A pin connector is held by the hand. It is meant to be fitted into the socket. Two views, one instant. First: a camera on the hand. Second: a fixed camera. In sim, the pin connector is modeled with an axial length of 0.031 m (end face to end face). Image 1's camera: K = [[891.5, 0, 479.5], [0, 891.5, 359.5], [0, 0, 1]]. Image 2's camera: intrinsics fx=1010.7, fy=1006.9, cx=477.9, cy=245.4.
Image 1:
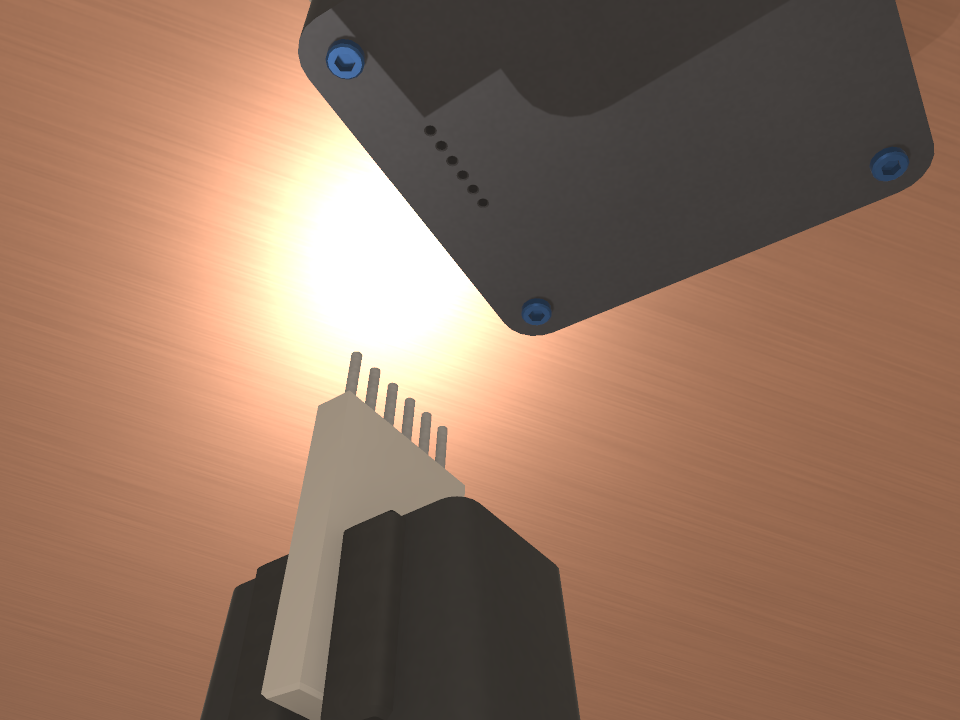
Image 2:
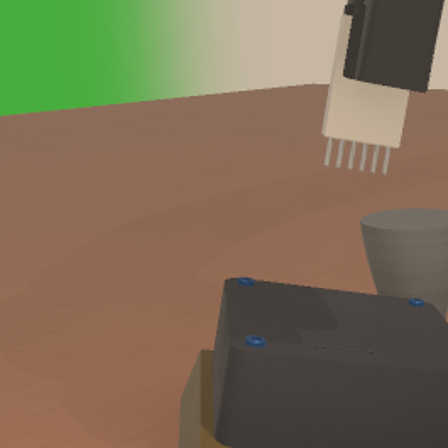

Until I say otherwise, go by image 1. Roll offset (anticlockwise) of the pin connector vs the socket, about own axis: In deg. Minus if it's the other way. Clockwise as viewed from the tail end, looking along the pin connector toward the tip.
+4.6
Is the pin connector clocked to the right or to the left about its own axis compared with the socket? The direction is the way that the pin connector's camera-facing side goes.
left
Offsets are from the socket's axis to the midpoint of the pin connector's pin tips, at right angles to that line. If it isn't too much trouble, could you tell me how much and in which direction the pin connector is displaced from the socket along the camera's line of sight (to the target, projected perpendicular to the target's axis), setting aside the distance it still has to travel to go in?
2.3 mm toward the camera
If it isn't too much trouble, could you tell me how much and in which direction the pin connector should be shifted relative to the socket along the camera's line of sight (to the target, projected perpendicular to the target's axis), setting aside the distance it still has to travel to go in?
2.3 mm away from the camera
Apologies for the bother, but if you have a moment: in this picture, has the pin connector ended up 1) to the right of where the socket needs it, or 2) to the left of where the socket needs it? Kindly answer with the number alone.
2
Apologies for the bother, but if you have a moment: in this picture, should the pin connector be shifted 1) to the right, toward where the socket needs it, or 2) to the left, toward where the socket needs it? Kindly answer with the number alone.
1
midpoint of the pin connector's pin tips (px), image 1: [401, 393]
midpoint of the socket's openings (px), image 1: [457, 168]
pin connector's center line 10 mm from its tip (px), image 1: [391, 481]
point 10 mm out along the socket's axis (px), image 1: [455, 216]
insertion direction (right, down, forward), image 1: [0.01, -0.72, 0.69]
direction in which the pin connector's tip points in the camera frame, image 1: [0.03, -0.73, 0.68]
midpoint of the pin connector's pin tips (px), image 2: [355, 169]
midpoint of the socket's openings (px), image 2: [342, 349]
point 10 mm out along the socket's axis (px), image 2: [350, 306]
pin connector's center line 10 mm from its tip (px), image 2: [363, 123]
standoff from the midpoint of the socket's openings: 40.9 mm
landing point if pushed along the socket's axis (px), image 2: [323, 350]
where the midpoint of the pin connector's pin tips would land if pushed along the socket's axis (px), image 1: [424, 149]
